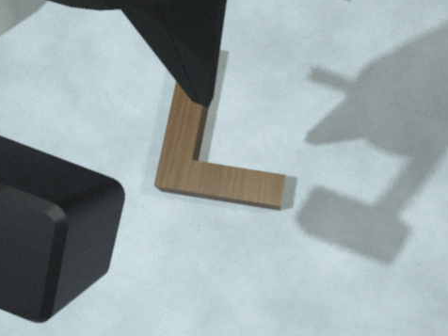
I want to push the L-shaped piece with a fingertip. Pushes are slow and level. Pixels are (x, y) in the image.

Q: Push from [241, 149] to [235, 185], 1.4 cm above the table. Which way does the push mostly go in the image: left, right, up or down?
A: down

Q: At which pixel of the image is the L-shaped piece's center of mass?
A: [206, 142]

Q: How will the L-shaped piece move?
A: It slides, and turns clockwise by about 10° (seen from above).
